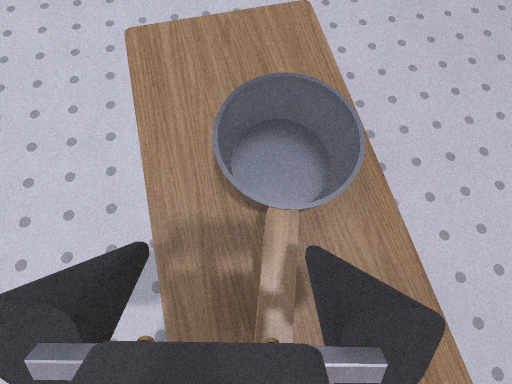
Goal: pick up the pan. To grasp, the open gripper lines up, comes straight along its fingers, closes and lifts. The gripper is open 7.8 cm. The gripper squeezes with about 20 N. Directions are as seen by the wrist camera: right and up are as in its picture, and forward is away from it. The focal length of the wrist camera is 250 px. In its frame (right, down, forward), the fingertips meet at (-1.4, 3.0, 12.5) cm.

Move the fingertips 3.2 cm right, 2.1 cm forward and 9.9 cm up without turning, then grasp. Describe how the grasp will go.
The fingers miss it, and close on air.

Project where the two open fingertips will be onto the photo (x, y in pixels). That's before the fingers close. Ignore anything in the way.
(219, 70) and (352, 75)
